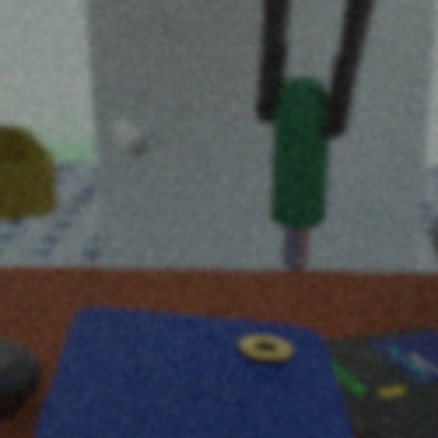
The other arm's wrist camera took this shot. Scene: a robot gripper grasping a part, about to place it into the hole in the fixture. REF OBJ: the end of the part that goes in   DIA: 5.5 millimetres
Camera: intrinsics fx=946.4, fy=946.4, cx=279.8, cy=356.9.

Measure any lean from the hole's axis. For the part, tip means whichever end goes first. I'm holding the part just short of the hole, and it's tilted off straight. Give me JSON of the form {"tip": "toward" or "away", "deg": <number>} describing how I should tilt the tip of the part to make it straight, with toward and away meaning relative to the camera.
{"tip": "toward", "deg": 7.7}
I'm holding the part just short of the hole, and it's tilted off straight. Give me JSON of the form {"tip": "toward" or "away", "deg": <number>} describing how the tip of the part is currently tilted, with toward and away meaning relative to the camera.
{"tip": "away", "deg": 7.7}
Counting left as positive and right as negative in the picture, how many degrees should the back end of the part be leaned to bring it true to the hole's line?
-4.9°
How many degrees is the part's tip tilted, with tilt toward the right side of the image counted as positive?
4.9°
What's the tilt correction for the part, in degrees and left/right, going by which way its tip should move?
4.9° left
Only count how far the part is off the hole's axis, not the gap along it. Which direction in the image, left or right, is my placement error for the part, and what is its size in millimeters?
Right, 3.7 mm
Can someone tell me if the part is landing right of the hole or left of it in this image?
It's landing right of it.
